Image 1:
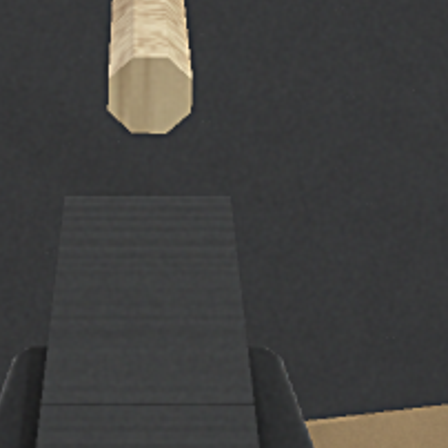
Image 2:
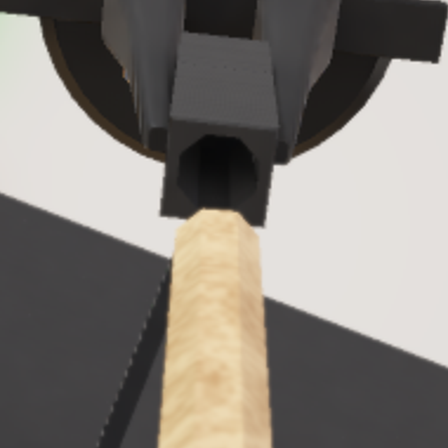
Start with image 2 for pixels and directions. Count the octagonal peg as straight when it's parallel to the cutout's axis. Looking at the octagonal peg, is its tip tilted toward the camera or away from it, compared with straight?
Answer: toward
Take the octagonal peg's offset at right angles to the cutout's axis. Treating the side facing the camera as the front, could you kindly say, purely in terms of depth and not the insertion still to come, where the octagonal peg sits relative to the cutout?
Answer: In front of it
